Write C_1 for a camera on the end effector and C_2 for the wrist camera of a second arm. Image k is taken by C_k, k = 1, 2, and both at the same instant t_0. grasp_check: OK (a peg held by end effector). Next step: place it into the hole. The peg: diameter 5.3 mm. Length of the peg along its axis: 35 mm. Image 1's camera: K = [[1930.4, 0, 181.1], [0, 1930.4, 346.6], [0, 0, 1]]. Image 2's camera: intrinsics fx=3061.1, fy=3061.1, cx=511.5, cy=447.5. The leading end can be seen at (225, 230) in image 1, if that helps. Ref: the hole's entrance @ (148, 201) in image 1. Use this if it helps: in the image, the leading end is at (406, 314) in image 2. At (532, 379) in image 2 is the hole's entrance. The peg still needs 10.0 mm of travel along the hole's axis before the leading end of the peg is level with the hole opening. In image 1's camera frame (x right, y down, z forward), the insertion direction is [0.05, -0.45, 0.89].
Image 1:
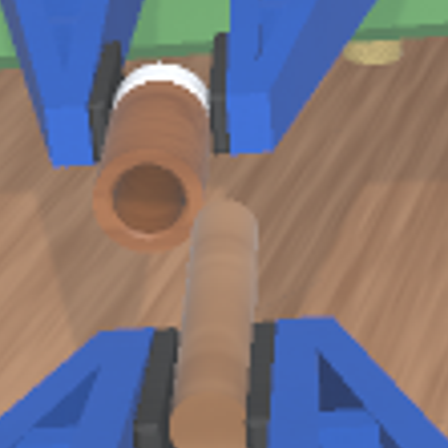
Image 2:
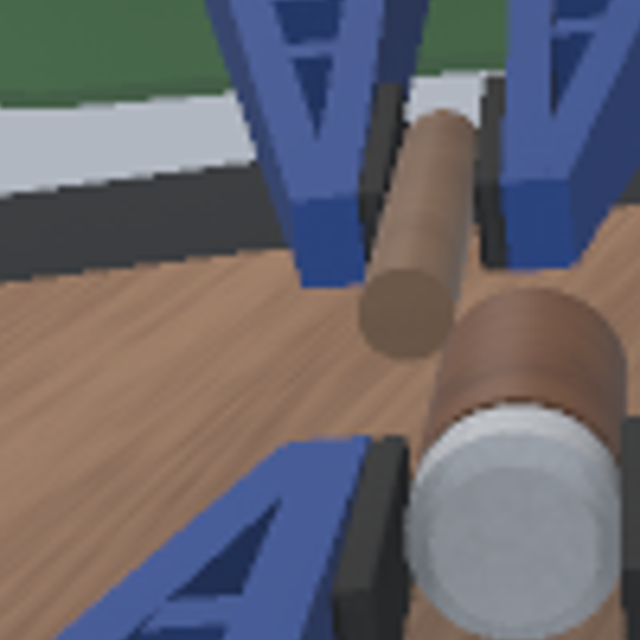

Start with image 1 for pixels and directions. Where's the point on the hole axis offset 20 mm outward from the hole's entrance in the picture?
(132, 301)
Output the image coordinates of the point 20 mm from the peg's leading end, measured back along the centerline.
(217, 334)
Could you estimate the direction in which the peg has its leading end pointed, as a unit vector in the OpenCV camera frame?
[0.05, -0.43, 0.90]
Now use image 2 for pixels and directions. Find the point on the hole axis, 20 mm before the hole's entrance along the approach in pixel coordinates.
(544, 273)
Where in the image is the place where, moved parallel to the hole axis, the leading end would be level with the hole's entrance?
(392, 369)
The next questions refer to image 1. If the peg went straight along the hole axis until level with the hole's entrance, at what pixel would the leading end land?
(228, 184)
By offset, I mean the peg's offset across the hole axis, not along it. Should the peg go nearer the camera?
No
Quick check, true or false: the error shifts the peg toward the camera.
True
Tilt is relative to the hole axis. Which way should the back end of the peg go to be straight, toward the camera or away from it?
Away from the camera, by 2°.
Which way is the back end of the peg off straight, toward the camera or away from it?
Toward the camera, by 2°.
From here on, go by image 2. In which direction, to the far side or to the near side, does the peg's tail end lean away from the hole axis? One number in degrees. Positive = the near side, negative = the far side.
2
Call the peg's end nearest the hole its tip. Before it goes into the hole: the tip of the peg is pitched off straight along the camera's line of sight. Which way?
Away from the lens
